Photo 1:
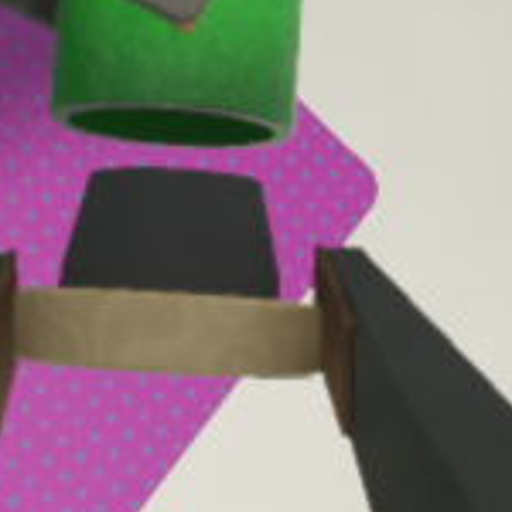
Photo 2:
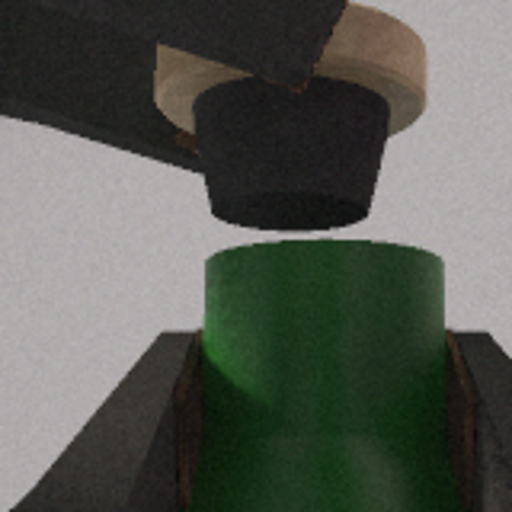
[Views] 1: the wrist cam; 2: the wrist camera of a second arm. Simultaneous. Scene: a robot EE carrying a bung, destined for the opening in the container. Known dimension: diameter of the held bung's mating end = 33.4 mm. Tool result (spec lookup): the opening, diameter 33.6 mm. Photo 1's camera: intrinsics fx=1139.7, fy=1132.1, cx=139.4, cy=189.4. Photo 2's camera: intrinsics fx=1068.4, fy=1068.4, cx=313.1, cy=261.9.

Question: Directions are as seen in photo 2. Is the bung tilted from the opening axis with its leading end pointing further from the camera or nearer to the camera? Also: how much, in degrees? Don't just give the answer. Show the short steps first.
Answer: Leading end at (290, 213)
20 mm back along its center line: (291, 101)
If it were straight, that would be at (290, 100)
The difference has a component of 0.7 px further from the camera
At about 1.95 px/mm, that's 0.7 / 1.95 = 0.4 mm
Its tail end leans asin(0.4 / 20) = 1° that way, so its leading end points nearer to the camera
=> Nearer, 1 degree

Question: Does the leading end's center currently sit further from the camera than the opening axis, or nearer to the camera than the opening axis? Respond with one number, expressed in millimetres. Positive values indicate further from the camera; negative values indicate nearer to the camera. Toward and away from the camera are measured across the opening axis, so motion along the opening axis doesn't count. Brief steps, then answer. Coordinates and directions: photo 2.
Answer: Photo 2: leading end at (290, 213), opening at (324, 263)
Photo 1: leading end at (175, 179), opening at (170, 128)
Let g be the gap along the axis, d the offset away from photo 2's camera, and s the offset to the right in photo 2
s ≈ -5.7 mm
In photo 2 it looks 8.5 mm out along the axis: 0.98 g - 0.19 d = 8.5
In photo 1 it looks 1.3 mm across the axis (right is positive): 1.0 d + 0.05 s = 1.3
Solving: g = 9.0 mm, d = 1.6 mm
=> +1.6

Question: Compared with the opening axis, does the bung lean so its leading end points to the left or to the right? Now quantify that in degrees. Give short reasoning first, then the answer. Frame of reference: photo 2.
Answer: Leading end at (290, 213)
20 mm back along its center line: (291, 101)
If it were straight, that would be at (290, 100)
The difference has a component of 0.9 px to the right
At about 5.79 px/mm, that's 0.9 / 5.79 = 0.2 mm
Its tail end leans asin(0.2 / 20) = 1° that way, so its leading end points to the left
=> Left, 1 degree
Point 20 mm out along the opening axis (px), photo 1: (161, 252)
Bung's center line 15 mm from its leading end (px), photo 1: (169, 275)
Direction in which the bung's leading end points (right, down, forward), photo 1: [0.06, -0.99, 0.11]
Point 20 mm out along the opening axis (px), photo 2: (324, 147)
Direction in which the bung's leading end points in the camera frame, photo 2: [-0.01, 0.98, -0.21]
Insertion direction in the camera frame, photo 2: [0.00, 0.98, -0.19]
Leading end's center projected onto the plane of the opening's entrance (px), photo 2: (289, 265)
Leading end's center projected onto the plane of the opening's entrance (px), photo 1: (179, 122)
